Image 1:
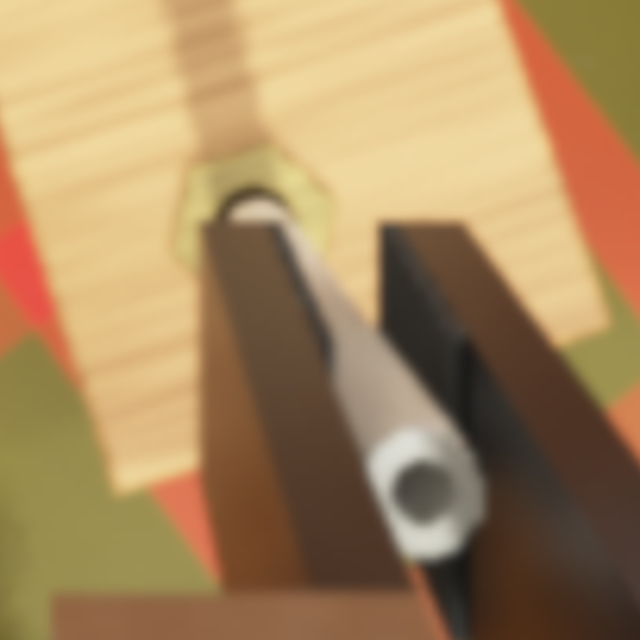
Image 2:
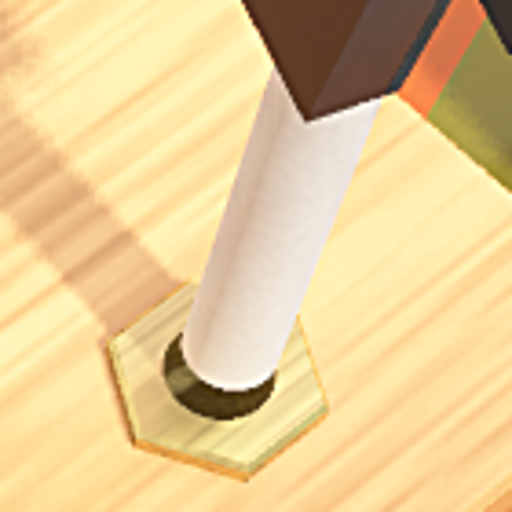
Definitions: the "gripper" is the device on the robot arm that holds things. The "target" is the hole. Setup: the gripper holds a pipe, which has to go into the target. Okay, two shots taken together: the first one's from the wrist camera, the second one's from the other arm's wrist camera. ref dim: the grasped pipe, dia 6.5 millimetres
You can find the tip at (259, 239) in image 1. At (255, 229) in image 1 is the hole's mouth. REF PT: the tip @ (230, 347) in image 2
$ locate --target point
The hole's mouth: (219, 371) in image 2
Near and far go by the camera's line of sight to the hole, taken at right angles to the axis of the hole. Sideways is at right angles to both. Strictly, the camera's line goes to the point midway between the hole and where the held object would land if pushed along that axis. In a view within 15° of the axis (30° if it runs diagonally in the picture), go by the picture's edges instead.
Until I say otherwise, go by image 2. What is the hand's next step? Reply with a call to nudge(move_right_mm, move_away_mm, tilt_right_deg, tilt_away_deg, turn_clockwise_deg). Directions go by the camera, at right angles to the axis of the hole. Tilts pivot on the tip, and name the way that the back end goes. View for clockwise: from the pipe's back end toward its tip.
nudge(-0.2, 0.2, 0, 0, 0)
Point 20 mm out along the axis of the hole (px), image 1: (285, 276)
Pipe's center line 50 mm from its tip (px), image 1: (356, 389)
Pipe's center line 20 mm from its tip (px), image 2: (298, 160)
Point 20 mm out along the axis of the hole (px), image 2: (285, 190)
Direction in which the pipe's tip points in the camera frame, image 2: [-0.05, 0.41, 0.91]
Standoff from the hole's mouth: 3 mm
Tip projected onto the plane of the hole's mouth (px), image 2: (220, 374)
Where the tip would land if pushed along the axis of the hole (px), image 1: (255, 232)
